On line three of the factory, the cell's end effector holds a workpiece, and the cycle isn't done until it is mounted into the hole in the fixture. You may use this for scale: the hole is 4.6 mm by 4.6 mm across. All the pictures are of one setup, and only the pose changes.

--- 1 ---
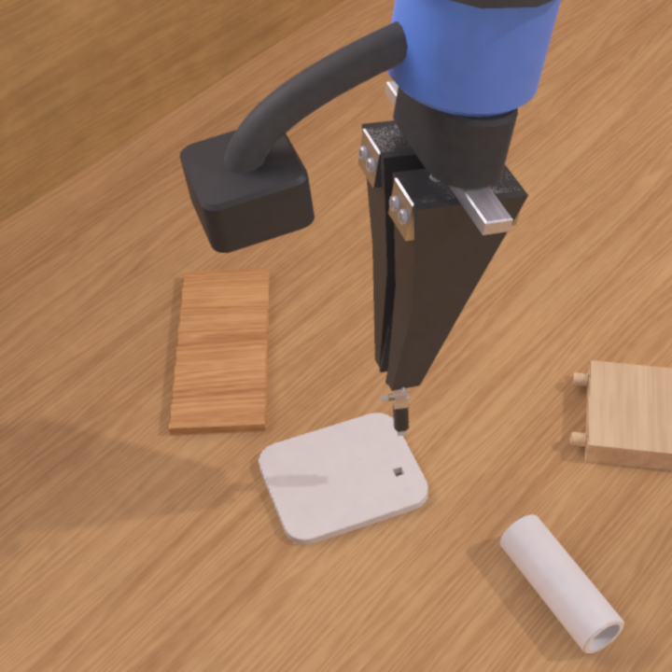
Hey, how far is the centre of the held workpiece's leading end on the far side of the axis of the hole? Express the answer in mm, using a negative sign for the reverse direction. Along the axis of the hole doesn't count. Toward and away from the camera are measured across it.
-5.4

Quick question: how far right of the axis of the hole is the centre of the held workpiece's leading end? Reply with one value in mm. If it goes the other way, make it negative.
1.6
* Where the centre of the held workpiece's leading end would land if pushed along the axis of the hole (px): x=401, y=480

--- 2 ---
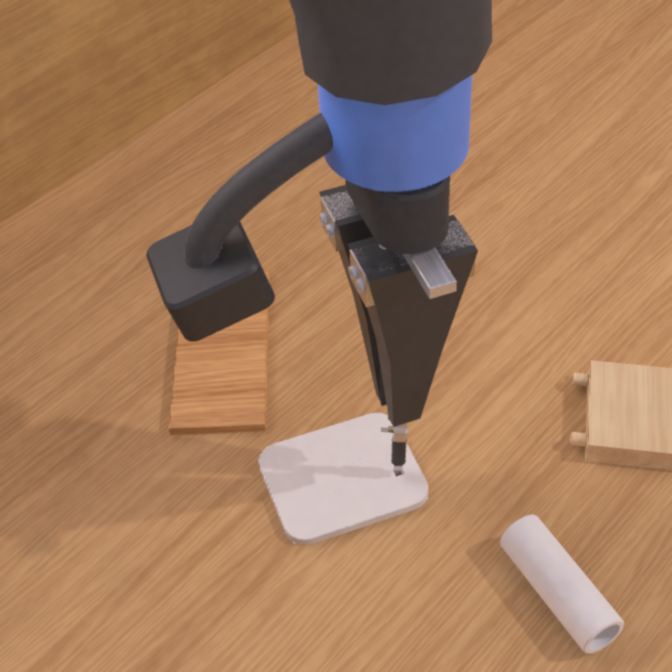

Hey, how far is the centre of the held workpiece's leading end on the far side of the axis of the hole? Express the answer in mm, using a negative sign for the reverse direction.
-1.5

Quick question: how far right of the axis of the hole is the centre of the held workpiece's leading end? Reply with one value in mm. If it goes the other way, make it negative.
-0.2
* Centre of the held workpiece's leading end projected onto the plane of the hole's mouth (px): x=398, y=473

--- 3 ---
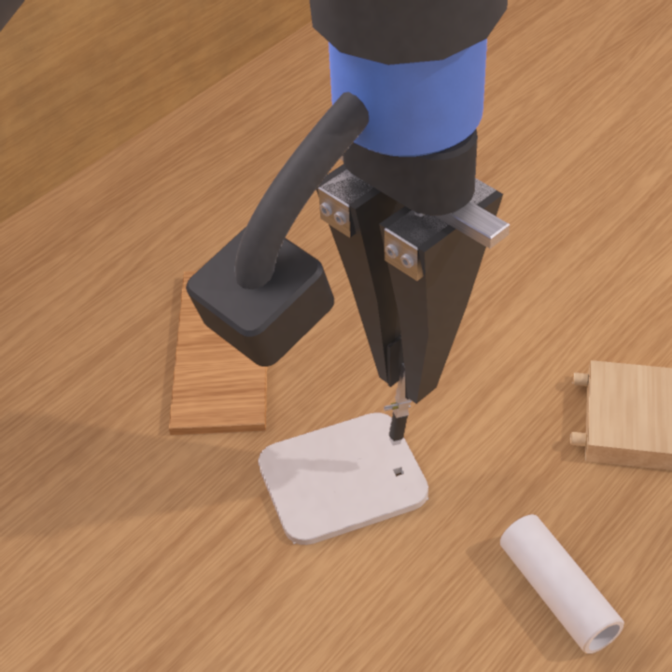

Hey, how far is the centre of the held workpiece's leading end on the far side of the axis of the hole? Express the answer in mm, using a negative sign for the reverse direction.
2.7

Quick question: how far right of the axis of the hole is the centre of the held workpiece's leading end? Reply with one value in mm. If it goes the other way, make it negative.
-1.6
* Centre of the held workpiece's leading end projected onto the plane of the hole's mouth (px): x=395, y=467

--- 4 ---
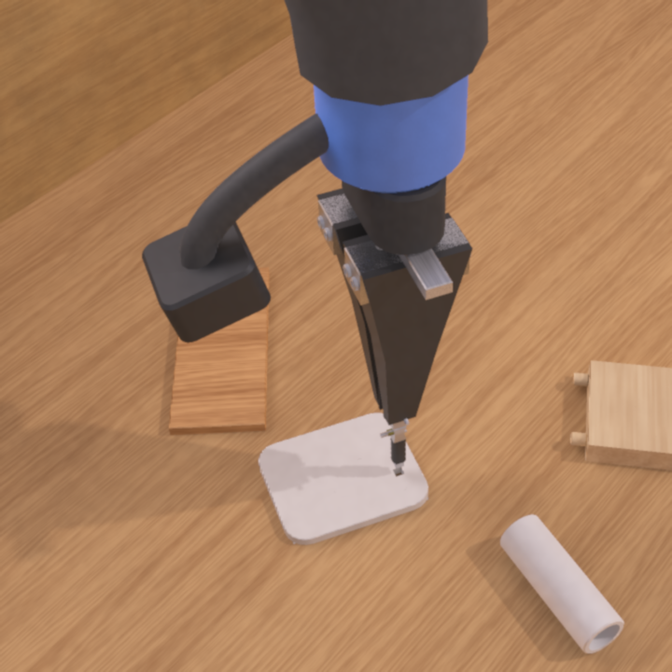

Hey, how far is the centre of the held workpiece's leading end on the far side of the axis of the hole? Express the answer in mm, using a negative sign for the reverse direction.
0.0

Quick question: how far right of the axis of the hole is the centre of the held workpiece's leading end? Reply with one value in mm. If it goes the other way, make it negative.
0.0
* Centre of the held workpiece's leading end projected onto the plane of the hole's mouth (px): x=398, y=471

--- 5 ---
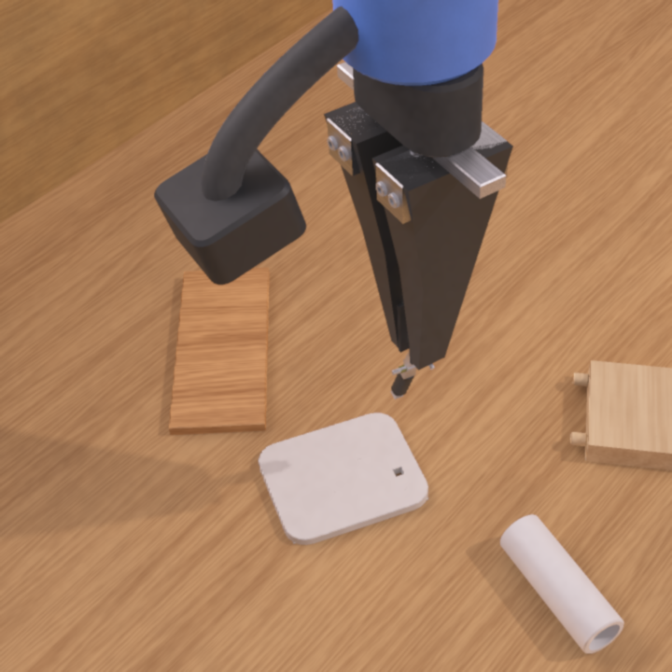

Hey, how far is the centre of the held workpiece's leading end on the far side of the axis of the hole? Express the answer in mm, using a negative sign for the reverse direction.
3.9

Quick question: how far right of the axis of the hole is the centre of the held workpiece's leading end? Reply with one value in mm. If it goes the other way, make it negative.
-0.6
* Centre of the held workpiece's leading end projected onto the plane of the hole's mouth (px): x=397, y=465
